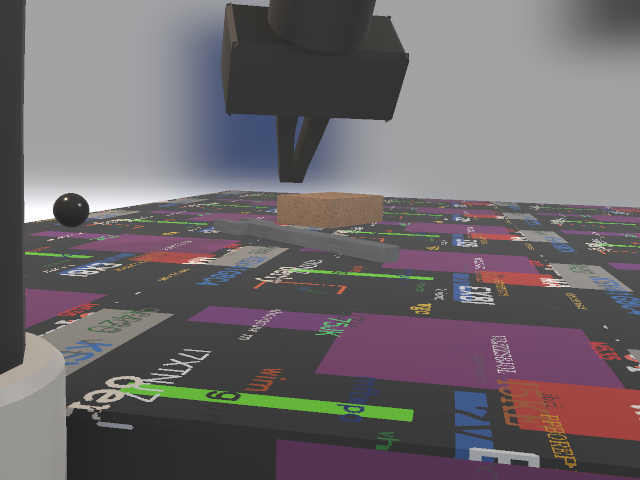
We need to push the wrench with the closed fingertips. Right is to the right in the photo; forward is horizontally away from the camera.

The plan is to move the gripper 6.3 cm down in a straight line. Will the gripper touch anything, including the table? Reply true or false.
true
